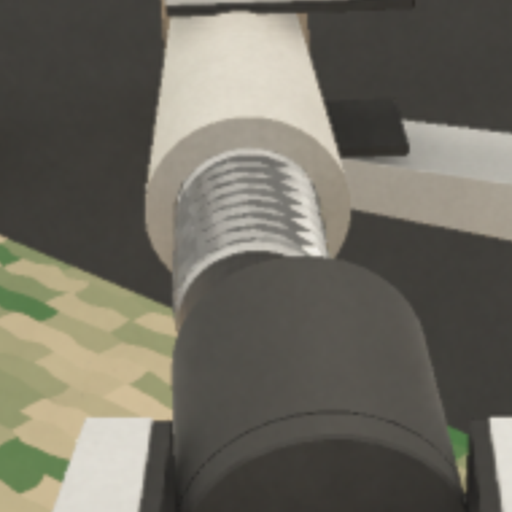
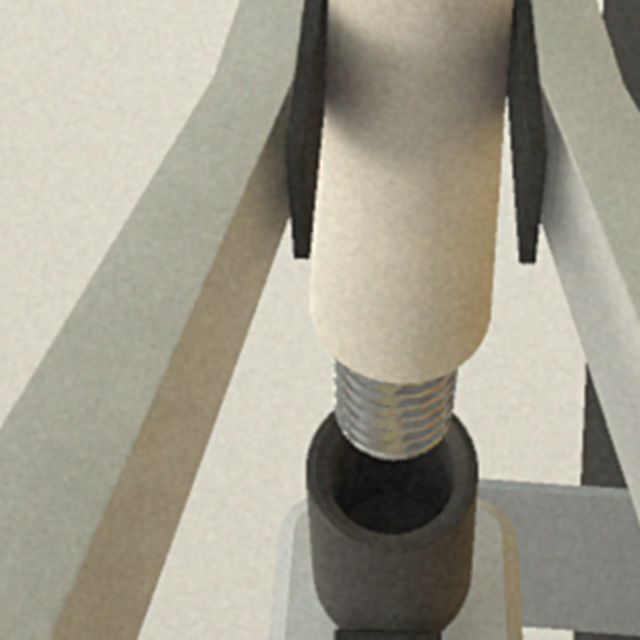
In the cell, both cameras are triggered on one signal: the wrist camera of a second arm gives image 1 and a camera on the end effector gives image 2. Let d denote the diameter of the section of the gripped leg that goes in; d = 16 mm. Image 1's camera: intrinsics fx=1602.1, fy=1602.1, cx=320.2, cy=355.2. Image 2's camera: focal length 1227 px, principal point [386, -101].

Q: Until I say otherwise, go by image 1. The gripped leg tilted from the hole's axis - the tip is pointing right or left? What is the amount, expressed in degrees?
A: Left, 1 degree

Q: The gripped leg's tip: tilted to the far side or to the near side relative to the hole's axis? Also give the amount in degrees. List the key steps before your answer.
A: Tip at [256, 317]
50 mm back along its center line: [240, 107]
If it were straight, that would be at [232, 92]
The difference has a component of 15.2 px to the far side
At about 7.62 px/mm, that's 15.2 / 7.62 = 2.0 mm
Its tail end leans asin(2.0 / 50) = 2° that way, so its tip points to the near side
Answer: Near side, 2 degrees
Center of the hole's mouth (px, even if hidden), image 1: [299, 363]
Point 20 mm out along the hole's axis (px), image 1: [283, 251]
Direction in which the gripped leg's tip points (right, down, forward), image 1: [0.07, 0.53, -0.85]
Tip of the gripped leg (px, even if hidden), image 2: [393, 405]
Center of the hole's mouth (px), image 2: [392, 464]
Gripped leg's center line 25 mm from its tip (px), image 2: [401, 285]
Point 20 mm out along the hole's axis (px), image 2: [391, 374]
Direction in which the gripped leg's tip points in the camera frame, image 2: [-0.03, 0.81, 0.59]
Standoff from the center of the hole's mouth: 8.1 mm
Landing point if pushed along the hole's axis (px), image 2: [393, 440]
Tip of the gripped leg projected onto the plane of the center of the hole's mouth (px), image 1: [261, 366]

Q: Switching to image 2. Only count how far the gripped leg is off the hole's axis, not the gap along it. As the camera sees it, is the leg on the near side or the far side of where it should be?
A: the far side

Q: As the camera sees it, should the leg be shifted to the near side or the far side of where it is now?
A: the near side
